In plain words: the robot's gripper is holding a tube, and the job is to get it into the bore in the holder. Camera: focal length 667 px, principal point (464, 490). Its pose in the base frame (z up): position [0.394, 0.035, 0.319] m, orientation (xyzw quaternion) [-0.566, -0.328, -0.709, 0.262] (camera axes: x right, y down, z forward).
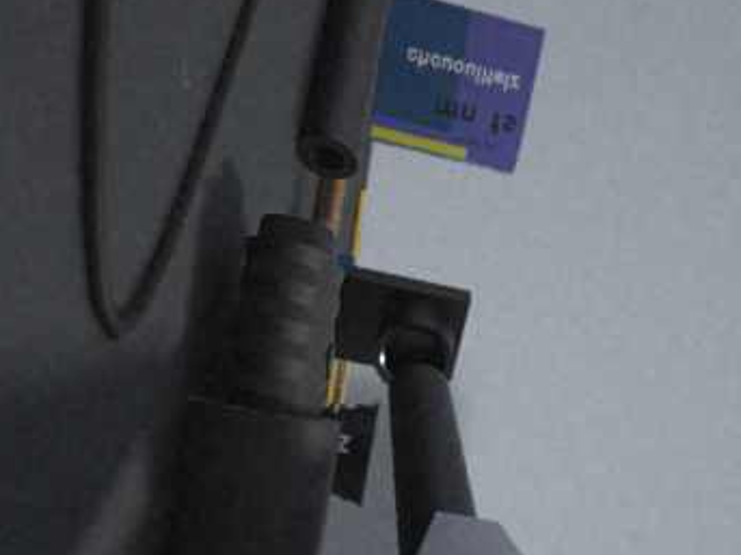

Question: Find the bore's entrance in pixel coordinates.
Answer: (413, 360)
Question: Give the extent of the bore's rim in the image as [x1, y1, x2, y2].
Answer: [383, 333, 443, 386]
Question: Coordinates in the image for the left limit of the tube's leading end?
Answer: (388, 390)
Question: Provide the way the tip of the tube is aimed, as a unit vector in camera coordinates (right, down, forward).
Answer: [-0.12, -0.61, 0.78]
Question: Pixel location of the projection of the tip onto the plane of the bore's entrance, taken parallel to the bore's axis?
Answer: (422, 361)
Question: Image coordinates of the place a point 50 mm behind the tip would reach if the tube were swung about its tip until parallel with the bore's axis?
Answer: (408, 503)
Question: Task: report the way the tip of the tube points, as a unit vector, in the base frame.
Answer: [0.06, 0.99, -0.11]
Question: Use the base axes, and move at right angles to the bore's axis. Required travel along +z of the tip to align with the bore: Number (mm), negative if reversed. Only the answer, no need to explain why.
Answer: -2.7
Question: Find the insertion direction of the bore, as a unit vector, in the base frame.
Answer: [0.00, 1.00, 0.00]
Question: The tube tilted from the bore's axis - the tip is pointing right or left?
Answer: Left
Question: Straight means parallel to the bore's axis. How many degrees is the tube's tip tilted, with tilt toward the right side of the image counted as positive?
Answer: -7°
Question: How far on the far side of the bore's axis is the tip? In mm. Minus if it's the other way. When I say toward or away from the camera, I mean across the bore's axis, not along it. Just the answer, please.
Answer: 0.1
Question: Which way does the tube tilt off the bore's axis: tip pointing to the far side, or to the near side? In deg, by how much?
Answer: Far side, 3 degrees
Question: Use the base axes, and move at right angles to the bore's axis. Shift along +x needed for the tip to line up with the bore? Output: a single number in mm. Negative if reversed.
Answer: 0.2
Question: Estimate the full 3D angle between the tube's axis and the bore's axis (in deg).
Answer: 7 degrees
